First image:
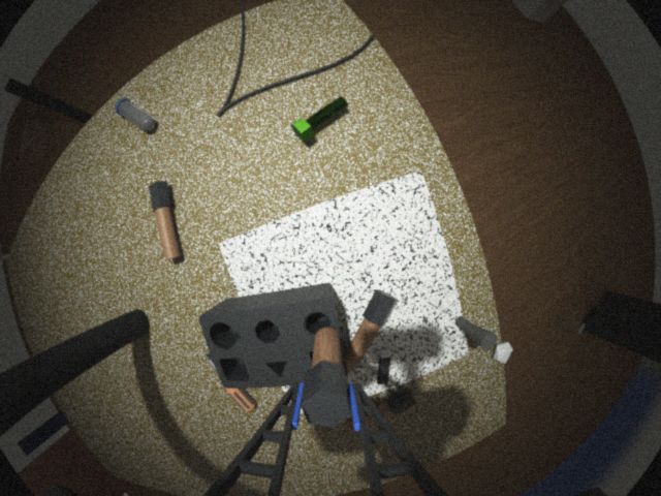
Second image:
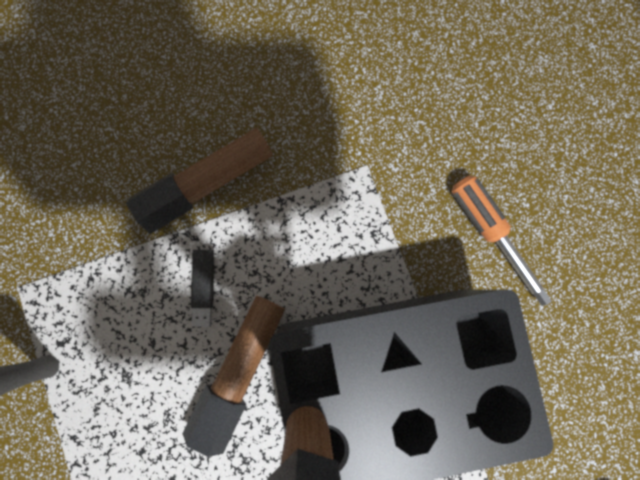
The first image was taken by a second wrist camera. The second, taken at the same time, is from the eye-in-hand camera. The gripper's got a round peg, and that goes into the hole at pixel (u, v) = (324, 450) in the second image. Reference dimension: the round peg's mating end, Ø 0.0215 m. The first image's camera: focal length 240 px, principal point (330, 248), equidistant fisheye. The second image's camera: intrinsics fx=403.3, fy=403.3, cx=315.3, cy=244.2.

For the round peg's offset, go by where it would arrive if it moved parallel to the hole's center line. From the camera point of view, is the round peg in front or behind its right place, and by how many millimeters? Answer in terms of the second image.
In front, 12 mm

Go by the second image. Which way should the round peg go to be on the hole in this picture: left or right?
right

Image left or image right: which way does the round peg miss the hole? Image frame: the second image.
Image left

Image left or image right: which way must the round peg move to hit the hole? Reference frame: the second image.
Image right
